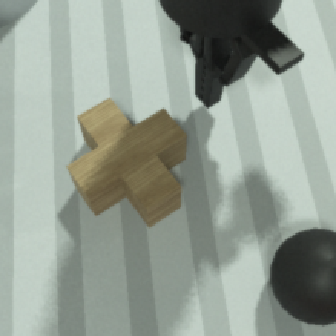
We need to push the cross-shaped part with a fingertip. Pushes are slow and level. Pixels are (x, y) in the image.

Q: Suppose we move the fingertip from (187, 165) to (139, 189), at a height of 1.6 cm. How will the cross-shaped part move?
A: It slides, and turns clockwise by about 20° (seen from above).
